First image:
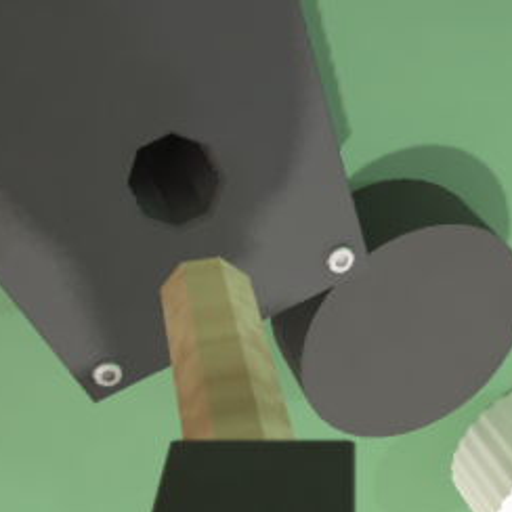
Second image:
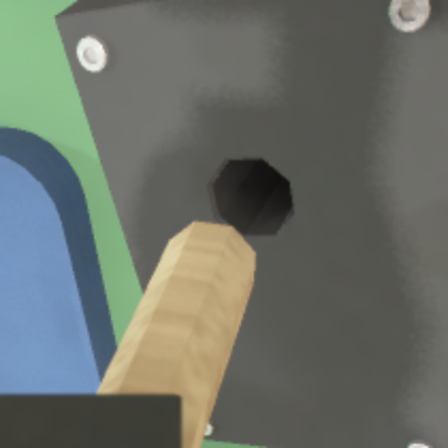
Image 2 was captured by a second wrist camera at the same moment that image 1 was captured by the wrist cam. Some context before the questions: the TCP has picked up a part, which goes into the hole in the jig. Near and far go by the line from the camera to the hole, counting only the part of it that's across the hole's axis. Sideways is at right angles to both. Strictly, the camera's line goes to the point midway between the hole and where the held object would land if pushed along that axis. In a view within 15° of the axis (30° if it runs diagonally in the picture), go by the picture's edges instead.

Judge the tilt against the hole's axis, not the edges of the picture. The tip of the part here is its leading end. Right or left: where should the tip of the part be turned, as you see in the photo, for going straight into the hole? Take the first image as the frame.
left
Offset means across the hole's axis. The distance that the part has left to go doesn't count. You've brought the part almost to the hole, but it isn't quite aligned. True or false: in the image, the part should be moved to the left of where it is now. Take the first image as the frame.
False
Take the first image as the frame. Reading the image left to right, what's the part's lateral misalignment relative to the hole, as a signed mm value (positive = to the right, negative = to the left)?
-3.6 mm
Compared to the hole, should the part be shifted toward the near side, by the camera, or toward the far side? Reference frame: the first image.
Toward the near side, 3.8 mm.
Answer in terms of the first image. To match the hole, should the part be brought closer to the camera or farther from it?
Closer
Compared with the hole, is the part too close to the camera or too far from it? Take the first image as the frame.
Too far
